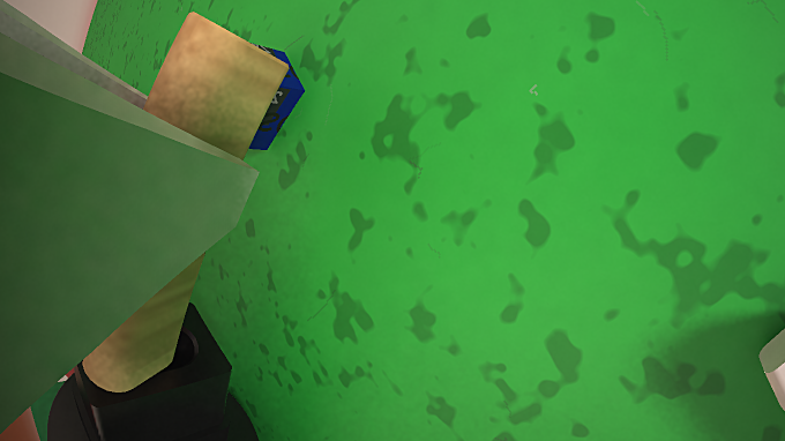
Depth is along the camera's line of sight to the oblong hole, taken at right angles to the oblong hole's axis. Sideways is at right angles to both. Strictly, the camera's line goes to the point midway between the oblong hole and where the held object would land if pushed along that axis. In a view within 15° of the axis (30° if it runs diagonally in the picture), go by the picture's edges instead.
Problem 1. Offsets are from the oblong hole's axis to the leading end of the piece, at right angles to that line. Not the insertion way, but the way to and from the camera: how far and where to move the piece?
6 mm farther from the camera
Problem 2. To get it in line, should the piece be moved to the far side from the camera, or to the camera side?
To the far side from the camera, 6 mm.
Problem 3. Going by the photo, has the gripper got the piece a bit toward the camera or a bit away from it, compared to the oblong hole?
A bit toward the camera, 6 mm.
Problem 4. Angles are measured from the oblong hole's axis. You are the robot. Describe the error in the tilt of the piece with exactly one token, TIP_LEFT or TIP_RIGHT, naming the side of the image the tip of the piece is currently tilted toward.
TIP_LEFT
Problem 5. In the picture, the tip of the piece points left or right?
left
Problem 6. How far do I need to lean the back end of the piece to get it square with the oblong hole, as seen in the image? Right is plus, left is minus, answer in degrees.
-10°
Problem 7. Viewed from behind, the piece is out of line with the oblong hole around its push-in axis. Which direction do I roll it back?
Clockwise
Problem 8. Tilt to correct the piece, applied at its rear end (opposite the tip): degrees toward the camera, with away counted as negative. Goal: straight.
8°
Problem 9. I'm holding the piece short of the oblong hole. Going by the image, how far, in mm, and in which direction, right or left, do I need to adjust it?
4 mm, right
